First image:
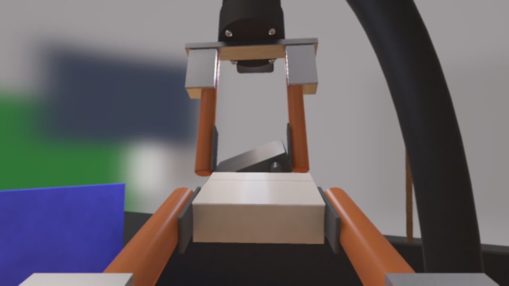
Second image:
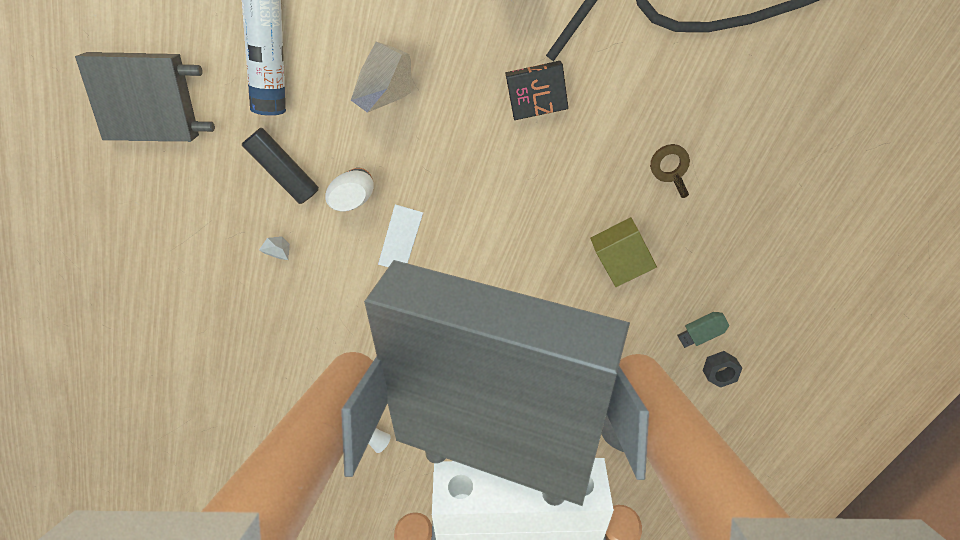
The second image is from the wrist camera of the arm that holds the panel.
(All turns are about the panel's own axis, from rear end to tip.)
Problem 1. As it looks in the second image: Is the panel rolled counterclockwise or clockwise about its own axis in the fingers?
Clockwise
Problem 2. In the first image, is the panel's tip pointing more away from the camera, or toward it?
Toward
